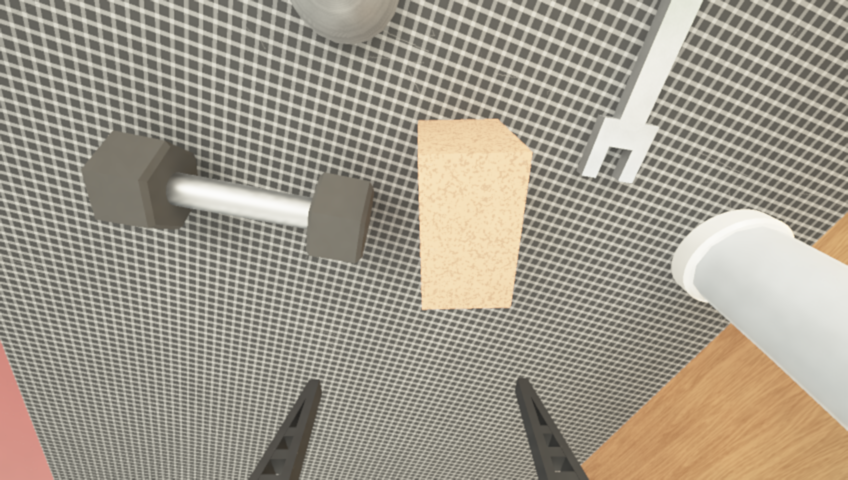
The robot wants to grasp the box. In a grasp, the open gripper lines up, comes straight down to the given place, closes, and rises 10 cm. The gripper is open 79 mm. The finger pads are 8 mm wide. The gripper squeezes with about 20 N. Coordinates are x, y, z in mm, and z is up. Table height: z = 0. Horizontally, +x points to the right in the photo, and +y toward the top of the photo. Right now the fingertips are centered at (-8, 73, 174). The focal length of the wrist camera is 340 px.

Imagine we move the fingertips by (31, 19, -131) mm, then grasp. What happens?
It's held firmly, and lifts cleanly.

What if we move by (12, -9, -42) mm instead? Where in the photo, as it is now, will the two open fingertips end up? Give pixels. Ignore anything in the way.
(367, 327) and (517, 327)

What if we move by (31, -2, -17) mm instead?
(400, 356) and (575, 355)

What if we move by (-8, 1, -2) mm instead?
(302, 381) and (495, 380)

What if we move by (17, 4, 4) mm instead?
(361, 386) and (563, 385)
